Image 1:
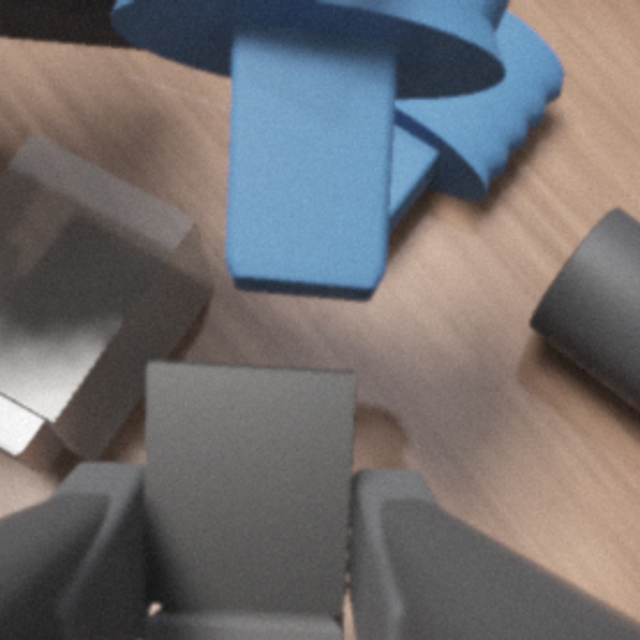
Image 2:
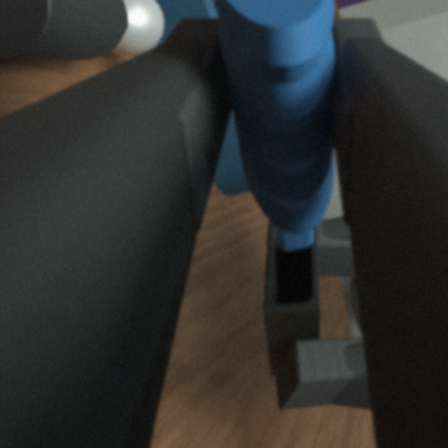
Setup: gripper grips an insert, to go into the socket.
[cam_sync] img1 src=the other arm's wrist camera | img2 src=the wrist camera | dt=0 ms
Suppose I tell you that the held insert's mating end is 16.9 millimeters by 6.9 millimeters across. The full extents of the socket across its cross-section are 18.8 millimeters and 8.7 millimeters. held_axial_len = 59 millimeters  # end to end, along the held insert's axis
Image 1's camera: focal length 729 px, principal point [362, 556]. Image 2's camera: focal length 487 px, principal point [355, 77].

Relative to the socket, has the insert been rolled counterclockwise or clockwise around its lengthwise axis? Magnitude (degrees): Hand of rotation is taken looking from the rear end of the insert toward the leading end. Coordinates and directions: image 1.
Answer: 8° counterclockwise
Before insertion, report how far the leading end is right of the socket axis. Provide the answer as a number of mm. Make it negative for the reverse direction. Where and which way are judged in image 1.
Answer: 4.5
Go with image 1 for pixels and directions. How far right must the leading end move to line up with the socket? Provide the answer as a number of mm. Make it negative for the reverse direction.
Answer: -4.5
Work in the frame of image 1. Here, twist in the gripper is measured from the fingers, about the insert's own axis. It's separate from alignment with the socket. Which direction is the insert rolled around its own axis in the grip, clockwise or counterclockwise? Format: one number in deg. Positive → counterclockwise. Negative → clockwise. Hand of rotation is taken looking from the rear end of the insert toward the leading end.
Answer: 8
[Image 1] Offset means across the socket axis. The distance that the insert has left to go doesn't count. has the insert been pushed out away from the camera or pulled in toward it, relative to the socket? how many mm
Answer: pulled in toward the camera, 0.7 mm
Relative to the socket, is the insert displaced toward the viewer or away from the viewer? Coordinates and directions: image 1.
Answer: Toward the viewer
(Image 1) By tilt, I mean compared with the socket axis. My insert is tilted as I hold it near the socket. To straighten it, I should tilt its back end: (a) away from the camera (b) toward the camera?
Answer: b
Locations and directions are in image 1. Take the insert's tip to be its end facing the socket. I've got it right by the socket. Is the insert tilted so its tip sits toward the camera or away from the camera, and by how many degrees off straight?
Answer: Tip toward the camera, 2°
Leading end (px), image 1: [304, 289]
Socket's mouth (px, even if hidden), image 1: [259, 372]
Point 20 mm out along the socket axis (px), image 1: [267, 179]
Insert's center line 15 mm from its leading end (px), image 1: [311, 144]
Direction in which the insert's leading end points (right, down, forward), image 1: [-0.05, 1.00, 0.08]
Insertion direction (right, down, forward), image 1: [-0.05, 0.99, 0.11]
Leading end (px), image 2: [291, 217]
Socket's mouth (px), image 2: [292, 260]
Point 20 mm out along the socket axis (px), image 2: [289, 202]
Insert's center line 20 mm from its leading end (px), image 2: [286, 152]
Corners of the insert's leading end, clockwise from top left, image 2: [273, 191], [301, 187], [312, 246], [281, 251]
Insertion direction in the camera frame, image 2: [-0.06, 0.79, 0.62]
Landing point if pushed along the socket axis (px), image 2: [292, 242]
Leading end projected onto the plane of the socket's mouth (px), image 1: [301, 374]
